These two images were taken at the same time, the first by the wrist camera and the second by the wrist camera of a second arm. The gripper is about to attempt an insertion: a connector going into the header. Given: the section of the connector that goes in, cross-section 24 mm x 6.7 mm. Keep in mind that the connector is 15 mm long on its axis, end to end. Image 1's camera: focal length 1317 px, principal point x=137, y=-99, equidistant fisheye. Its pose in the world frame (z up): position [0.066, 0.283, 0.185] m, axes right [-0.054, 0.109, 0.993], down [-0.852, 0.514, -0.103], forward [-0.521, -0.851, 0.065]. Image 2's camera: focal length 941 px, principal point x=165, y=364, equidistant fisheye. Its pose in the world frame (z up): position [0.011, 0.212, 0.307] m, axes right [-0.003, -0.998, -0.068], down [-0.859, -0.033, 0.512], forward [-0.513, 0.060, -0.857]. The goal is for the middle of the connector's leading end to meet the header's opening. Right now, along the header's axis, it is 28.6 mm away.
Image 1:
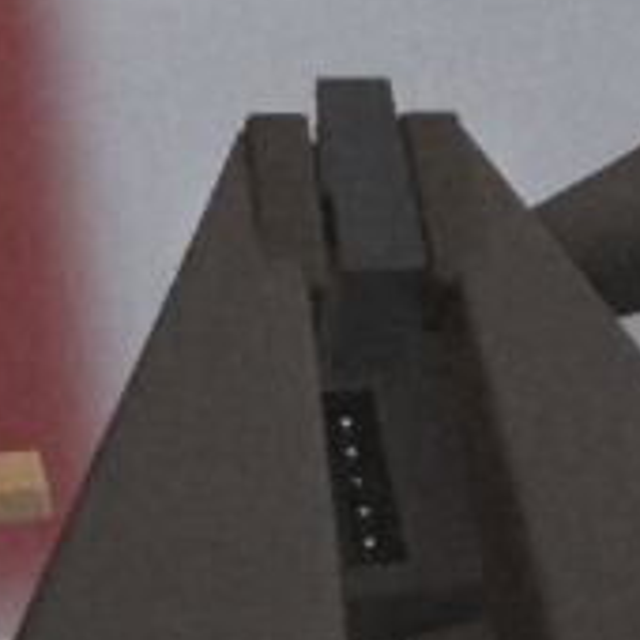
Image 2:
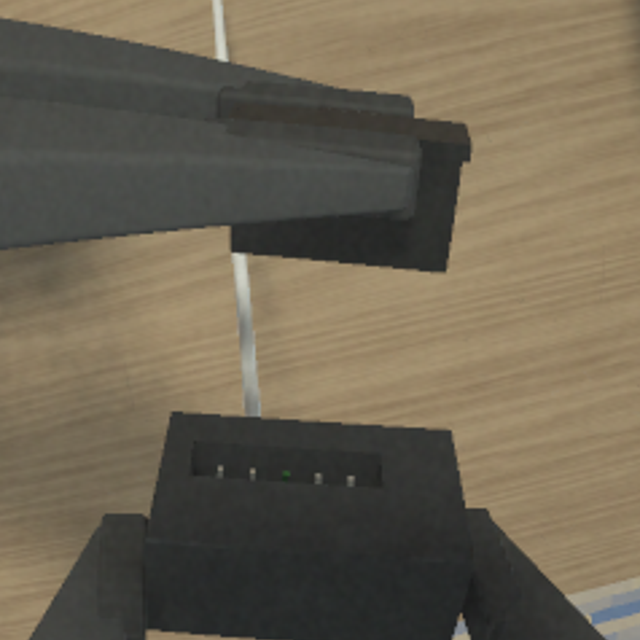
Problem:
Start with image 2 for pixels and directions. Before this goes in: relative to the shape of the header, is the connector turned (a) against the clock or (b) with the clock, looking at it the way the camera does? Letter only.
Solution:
b

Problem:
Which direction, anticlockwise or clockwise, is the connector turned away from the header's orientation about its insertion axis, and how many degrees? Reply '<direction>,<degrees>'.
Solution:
clockwise,4

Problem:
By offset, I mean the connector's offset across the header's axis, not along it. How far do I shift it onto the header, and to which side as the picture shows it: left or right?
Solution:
3.8 mm to the left

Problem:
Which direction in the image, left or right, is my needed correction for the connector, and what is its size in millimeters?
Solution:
Left, 3.8 mm

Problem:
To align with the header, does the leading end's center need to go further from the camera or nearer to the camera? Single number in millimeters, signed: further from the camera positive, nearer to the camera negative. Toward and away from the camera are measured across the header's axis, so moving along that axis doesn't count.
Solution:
-3.5

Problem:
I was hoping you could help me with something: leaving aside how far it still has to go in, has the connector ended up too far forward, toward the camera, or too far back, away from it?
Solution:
back

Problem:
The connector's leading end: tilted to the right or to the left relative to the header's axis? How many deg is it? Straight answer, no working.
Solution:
0°

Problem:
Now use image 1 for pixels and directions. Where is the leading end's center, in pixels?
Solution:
x=351, y=279

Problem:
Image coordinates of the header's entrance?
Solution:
x=359, y=473

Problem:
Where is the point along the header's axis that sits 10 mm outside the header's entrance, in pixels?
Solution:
x=369, y=421

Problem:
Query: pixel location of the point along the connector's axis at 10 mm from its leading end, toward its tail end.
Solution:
x=362, y=207

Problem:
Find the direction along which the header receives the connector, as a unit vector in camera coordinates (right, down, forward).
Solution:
[0.01, 0.86, 0.52]

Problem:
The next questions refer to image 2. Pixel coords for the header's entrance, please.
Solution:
x=286, y=464

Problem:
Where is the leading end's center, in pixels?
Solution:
x=338, y=250

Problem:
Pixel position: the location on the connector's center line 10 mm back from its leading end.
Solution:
x=346, y=168

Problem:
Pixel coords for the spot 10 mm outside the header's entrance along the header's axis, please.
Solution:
x=292, y=400

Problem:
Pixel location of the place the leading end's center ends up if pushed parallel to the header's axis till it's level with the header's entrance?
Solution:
x=318, y=450

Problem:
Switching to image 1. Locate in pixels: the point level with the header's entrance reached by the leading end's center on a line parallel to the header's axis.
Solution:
x=325, y=447

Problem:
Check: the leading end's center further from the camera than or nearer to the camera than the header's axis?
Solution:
further

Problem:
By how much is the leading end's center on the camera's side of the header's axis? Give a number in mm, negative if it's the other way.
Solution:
-2.8
